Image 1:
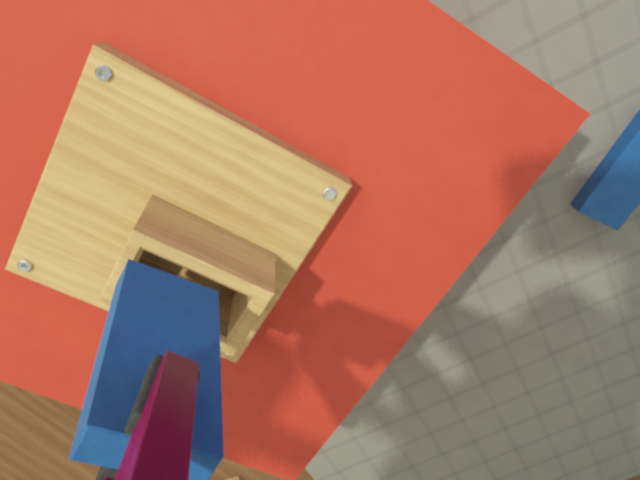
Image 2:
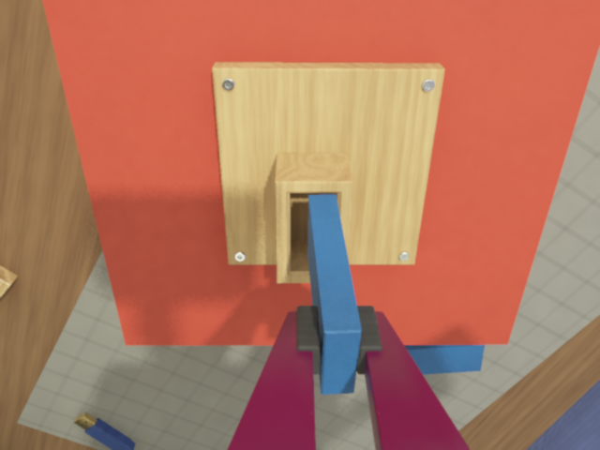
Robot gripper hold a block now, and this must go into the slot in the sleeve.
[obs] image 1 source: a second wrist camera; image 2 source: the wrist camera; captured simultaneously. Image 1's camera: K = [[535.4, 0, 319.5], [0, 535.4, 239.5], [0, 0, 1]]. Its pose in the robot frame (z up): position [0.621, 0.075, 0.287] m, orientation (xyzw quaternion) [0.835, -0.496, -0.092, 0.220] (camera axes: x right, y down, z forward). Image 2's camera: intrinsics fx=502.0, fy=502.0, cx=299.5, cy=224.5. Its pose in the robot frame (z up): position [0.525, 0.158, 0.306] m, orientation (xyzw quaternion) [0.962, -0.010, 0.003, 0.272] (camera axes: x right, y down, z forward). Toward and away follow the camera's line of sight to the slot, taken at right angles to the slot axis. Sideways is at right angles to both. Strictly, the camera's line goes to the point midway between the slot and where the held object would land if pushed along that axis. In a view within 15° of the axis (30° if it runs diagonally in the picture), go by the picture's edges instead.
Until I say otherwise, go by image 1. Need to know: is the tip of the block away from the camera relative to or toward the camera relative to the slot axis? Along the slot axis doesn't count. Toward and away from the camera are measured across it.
Toward
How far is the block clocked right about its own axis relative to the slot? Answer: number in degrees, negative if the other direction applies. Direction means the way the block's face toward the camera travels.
0
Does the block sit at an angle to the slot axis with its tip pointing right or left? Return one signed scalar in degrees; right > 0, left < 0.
-7
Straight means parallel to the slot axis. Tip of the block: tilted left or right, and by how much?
Left by 7°
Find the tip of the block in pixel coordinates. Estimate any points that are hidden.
(168, 287)
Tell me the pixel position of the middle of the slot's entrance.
(186, 298)
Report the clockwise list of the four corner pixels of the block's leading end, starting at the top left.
(129, 259), (216, 291), (203, 312), (118, 283)
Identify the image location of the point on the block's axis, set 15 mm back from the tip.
(164, 318)
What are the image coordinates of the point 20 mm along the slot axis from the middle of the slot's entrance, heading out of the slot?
(174, 340)
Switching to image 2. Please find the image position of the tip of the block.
(321, 224)
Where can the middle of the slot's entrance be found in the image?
(312, 236)
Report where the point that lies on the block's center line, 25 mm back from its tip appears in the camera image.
(327, 273)
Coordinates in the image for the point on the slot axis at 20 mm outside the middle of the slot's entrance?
(314, 269)
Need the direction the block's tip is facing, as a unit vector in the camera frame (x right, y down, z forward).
[-0.05, -0.62, 0.79]
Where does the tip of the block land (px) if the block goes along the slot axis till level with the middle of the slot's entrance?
(320, 221)
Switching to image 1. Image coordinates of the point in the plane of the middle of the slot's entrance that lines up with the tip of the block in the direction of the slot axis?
(170, 282)
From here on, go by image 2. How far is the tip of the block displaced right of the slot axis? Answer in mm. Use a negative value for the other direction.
3.2
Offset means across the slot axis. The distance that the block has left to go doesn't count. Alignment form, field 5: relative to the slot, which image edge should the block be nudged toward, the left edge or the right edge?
Left edge
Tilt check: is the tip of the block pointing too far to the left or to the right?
left
